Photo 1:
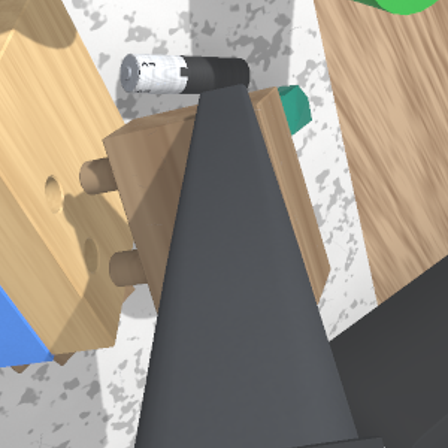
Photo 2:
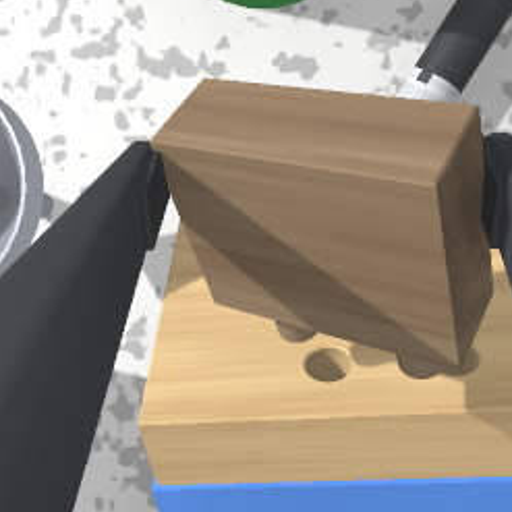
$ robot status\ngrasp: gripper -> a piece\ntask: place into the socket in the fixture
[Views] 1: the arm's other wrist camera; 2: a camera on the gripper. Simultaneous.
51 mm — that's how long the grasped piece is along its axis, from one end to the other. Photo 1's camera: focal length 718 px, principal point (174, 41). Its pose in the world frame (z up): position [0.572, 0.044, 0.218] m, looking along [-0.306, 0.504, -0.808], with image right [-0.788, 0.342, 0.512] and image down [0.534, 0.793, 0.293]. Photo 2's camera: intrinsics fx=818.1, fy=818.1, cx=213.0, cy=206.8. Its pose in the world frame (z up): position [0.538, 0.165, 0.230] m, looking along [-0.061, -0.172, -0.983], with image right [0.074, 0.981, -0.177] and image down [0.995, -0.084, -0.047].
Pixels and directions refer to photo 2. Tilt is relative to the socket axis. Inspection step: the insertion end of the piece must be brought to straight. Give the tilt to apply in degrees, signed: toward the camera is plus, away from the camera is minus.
6.3°
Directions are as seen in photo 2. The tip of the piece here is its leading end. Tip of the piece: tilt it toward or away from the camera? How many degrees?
Toward, 6.3°
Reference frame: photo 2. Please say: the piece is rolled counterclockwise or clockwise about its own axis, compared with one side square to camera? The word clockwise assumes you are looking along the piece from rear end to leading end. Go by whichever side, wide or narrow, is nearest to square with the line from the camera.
clockwise
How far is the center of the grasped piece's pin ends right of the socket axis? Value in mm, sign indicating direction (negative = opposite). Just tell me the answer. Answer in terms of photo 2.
-5.7
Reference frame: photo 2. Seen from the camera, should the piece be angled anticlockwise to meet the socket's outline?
Yes
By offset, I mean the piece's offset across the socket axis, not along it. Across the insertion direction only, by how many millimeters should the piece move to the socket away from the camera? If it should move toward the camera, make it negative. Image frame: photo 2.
+7.0 mm
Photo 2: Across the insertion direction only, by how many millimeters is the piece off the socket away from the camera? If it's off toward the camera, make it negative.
-7.0 mm
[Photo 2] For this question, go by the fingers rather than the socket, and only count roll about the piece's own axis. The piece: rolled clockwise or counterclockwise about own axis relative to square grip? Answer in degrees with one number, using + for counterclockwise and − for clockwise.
-26.0
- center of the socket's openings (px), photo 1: (74, 225)
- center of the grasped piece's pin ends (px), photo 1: (101, 224)
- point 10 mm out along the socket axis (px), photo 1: (108, 219)
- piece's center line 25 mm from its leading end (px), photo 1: (192, 209)
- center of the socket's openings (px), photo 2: (390, 359)
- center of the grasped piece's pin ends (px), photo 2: (358, 343)
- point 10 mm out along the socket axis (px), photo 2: (388, 322)
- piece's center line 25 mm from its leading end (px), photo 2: (334, 248)
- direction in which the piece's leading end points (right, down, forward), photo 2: [0.27, 0.72, 0.63]
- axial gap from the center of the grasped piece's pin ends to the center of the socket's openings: 11.9 mm
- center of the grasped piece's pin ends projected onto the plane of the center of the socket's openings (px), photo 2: (362, 388)
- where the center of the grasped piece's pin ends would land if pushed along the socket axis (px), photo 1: (58, 232)
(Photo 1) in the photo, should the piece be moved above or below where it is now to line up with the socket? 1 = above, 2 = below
1
